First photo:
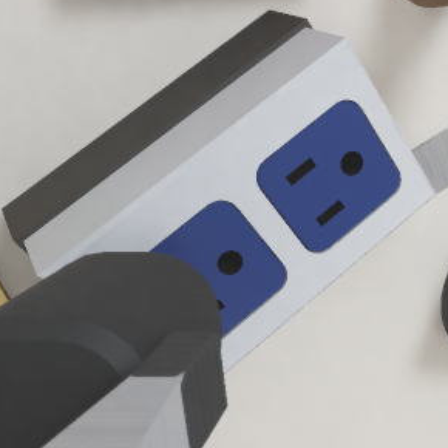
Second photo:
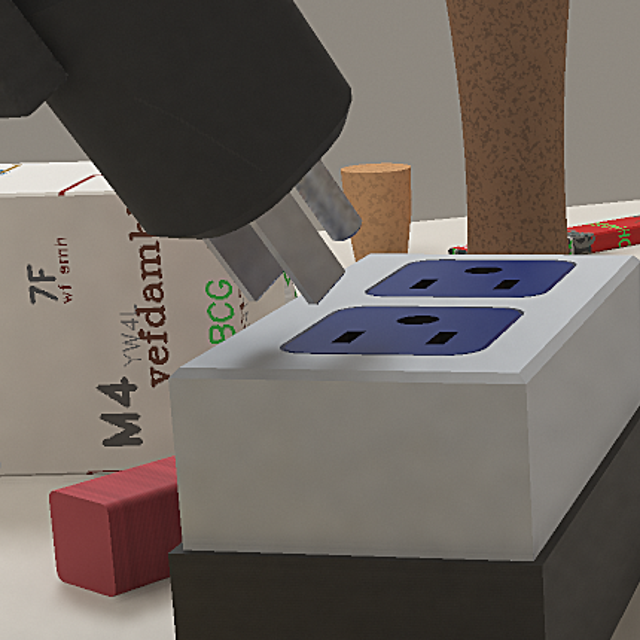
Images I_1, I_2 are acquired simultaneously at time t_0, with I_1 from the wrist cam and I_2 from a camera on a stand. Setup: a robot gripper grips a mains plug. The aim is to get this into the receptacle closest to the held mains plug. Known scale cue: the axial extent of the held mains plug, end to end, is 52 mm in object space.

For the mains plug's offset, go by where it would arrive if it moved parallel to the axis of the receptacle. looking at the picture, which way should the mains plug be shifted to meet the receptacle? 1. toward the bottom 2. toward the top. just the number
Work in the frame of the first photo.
1

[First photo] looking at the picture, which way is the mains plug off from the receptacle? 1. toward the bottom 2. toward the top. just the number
2

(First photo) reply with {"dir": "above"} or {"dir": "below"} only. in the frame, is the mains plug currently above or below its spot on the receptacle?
{"dir": "above"}

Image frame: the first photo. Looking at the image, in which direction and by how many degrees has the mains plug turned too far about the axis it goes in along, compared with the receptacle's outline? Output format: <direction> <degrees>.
clockwise 31.4

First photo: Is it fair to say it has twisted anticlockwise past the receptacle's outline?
No

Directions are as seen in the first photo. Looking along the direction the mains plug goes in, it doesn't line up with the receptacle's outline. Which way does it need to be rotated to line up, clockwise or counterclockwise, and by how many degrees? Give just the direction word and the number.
counterclockwise 31.4

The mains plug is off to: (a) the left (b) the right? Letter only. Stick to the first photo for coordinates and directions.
a

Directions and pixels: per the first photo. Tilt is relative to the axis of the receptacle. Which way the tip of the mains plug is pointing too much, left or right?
It points too much to the right.
